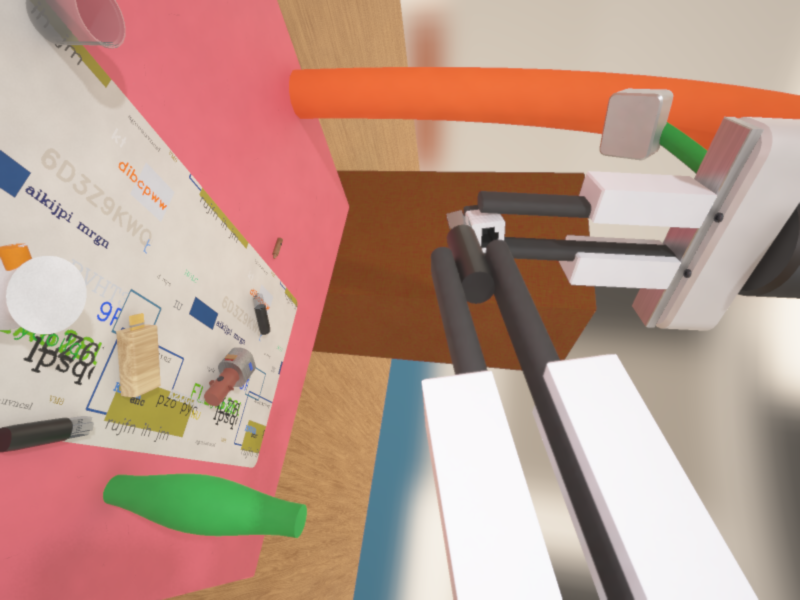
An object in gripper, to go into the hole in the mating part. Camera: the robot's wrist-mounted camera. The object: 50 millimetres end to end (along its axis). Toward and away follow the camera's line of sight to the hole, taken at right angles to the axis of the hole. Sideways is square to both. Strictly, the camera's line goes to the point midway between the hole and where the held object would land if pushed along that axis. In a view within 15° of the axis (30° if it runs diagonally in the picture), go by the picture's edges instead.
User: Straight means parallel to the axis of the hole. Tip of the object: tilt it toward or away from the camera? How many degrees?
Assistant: Toward, 1.6°

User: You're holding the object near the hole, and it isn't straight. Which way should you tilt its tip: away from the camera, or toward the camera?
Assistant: toward

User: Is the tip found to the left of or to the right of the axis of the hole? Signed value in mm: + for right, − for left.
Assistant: -11

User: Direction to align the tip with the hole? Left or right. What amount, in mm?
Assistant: 11 mm right

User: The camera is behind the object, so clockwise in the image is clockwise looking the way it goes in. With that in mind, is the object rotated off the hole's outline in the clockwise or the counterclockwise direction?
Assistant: It's rotated off in the counterclockwise direction.

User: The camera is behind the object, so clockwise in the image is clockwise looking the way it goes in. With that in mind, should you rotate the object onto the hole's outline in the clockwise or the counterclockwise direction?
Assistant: Rotate it in the clockwise direction.

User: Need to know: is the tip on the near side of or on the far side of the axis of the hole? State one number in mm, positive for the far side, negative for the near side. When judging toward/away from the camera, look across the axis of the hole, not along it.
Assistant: -31

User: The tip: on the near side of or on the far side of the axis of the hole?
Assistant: near side

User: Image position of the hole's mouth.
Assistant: (487, 237)

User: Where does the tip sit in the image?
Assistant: (456, 223)

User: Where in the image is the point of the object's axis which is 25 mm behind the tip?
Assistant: (465, 251)

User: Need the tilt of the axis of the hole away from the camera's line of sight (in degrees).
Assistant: 32.5

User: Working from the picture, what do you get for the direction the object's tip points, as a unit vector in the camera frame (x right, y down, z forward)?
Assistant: [-0.04, -0.59, 0.81]

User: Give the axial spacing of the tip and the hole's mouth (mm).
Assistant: 27

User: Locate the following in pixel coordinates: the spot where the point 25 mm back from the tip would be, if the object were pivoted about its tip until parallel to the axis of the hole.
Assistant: (467, 252)

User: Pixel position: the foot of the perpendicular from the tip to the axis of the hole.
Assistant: (501, 264)

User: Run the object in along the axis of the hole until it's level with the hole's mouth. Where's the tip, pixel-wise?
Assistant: (446, 199)

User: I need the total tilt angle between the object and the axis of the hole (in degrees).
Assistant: 2.2
